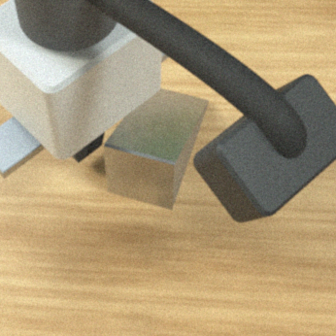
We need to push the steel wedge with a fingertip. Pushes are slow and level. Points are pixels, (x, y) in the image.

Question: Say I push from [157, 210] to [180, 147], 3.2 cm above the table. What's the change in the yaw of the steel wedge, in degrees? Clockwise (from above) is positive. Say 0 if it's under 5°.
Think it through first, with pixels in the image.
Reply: In the image, it goes mostly up.
The center of mass is at [154, 146]. Projected to the push's height, it's at [154, 131].
The push's line passes right of the center of mass.
Pushing up, right of the center of mass, turns it counterclockwise.
Answer: -34
